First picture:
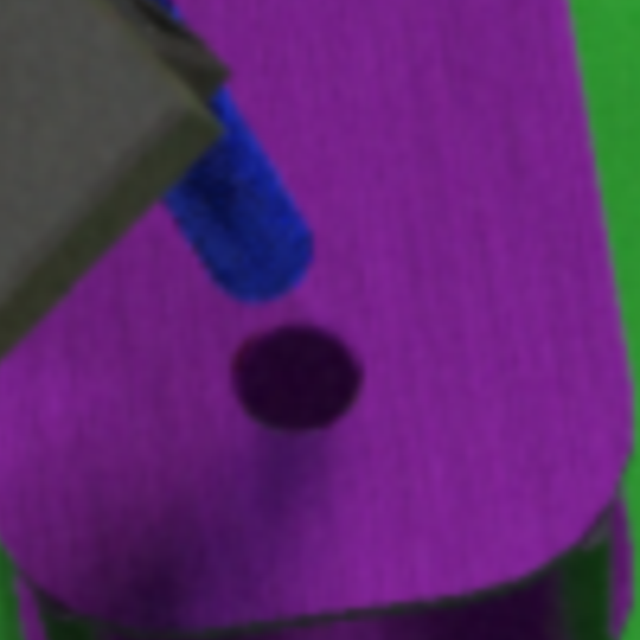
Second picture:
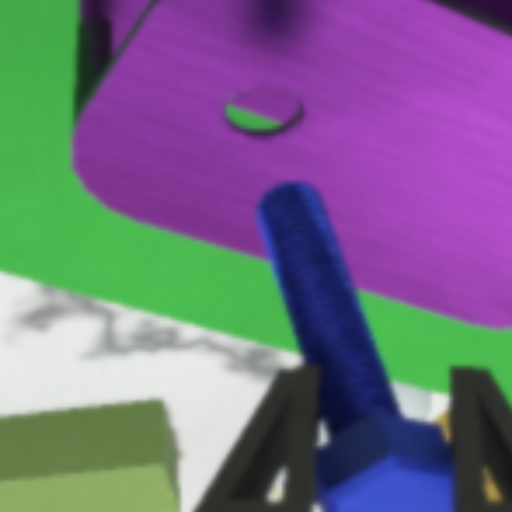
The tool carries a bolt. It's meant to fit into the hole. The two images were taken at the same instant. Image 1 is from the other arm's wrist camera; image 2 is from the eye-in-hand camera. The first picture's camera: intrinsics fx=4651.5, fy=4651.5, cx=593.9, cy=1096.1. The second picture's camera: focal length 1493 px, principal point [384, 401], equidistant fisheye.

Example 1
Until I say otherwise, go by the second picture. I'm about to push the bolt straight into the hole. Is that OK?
No. Tilt the bolt's back end 9° to the left and 10° further from the camera, pivoting on its tip. Move the bolt 2 mm to the left. Then push it straight in.
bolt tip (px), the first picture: [263, 257]
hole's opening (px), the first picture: [297, 374]
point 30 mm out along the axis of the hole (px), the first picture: [267, 167]
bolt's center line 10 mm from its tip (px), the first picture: [219, 187]
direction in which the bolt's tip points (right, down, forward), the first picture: [0.24, 0.32, 0.92]
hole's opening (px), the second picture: [262, 115]
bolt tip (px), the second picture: [288, 206]
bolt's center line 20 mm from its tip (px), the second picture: [330, 325]
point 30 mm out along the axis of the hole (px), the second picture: [277, 316]
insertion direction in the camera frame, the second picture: [-0.10, -0.84, 0.54]
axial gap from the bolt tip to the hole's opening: 15 mm
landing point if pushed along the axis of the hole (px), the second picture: [280, 113]
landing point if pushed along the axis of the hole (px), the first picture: [277, 355]

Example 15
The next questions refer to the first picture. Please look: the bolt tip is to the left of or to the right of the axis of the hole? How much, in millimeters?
1 mm left

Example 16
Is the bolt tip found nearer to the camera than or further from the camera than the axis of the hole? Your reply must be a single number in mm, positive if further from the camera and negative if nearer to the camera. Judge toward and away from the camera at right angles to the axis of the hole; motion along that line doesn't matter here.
2

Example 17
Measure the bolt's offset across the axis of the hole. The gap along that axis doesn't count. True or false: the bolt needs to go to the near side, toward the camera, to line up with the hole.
True

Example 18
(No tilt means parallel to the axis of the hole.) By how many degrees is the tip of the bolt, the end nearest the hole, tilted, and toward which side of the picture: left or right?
13° to the right
